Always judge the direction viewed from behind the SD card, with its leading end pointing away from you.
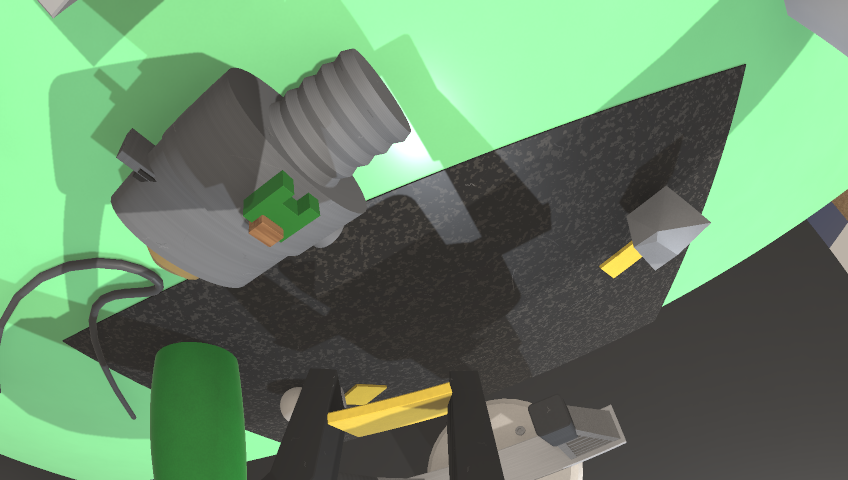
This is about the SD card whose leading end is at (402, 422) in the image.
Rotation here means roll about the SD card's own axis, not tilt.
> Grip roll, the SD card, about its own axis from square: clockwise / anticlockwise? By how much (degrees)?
16° anticlockwise
